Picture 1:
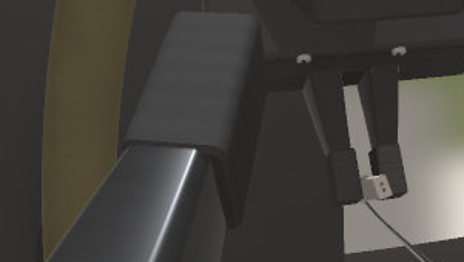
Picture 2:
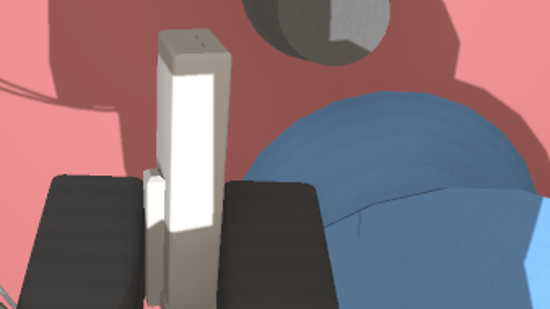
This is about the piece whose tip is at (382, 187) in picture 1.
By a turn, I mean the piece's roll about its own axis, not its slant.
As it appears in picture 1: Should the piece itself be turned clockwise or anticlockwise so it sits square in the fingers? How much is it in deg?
13° clockwise
